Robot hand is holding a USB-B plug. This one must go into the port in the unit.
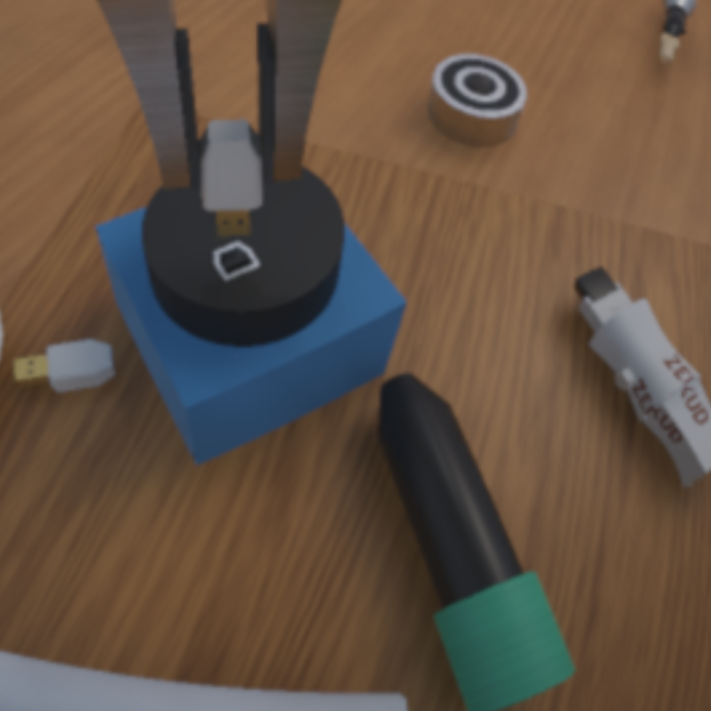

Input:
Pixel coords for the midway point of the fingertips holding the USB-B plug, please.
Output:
x=230, y=167
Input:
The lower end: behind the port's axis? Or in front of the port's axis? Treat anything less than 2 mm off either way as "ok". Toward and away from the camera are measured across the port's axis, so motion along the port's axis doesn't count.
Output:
Behind
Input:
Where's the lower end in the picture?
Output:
x=233, y=225
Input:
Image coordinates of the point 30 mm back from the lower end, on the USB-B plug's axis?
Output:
x=229, y=141
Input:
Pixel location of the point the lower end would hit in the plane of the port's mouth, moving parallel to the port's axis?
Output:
x=234, y=251
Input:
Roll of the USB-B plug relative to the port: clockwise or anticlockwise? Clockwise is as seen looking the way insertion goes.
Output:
Clockwise
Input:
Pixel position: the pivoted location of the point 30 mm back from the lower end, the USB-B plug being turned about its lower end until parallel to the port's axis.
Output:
x=229, y=141
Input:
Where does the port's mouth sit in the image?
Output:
x=234, y=259
